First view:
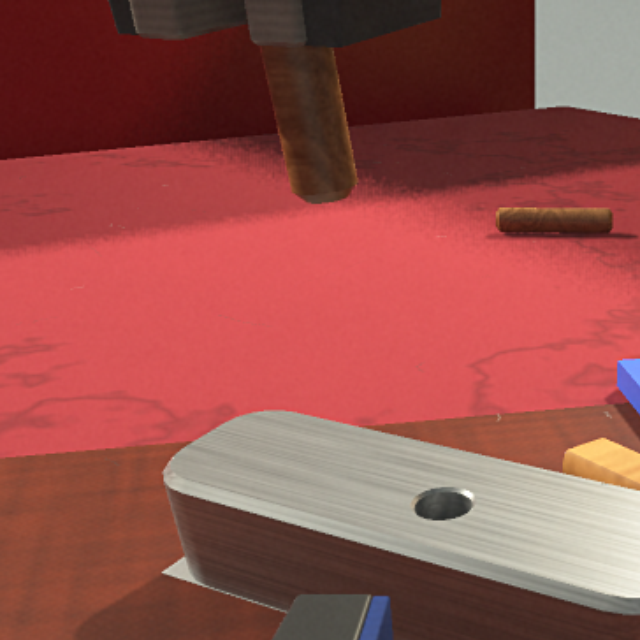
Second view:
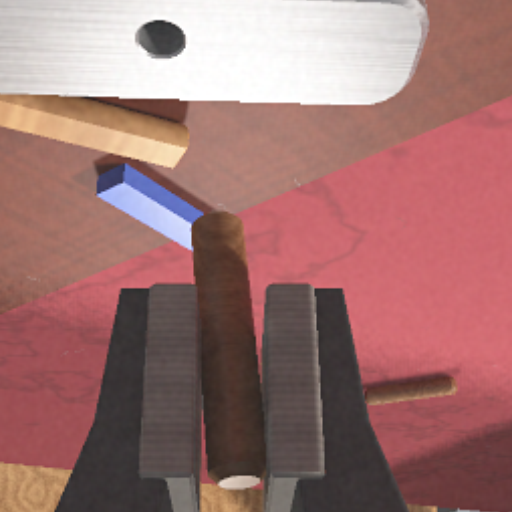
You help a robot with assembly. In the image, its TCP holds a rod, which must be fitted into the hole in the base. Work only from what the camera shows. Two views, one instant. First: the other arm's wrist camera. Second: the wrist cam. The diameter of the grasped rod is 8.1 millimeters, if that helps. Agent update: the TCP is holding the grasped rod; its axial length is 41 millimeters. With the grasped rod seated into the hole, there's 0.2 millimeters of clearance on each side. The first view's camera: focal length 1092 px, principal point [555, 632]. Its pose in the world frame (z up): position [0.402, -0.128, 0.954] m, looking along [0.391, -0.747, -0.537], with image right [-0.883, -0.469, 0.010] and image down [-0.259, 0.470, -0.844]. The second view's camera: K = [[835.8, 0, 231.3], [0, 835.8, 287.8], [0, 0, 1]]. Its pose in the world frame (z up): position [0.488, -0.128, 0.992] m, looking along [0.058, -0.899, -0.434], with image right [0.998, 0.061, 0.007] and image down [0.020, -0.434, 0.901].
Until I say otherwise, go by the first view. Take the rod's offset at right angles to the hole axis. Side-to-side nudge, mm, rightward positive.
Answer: 10 mm
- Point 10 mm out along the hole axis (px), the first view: [436, 440]
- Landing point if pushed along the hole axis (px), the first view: [373, 499]
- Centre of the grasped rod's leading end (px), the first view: [327, 197]
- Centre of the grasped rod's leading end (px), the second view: [216, 220]
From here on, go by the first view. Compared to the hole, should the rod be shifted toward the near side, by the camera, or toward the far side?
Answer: Toward the near side, 3 mm.
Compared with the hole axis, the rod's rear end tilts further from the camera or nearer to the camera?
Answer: Further
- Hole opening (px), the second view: [160, 40]
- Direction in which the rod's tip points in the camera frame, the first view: [0.09, 0.81, 0.57]
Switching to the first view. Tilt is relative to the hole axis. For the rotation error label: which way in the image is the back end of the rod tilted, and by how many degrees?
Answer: Left, 3°
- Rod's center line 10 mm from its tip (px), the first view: [309, 108]
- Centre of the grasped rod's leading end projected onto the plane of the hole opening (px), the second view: [215, 28]
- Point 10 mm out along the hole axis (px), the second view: [158, 80]
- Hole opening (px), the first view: [443, 503]
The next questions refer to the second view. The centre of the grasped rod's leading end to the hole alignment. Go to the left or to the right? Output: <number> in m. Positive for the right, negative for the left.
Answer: -0.010
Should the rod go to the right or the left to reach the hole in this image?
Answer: The left
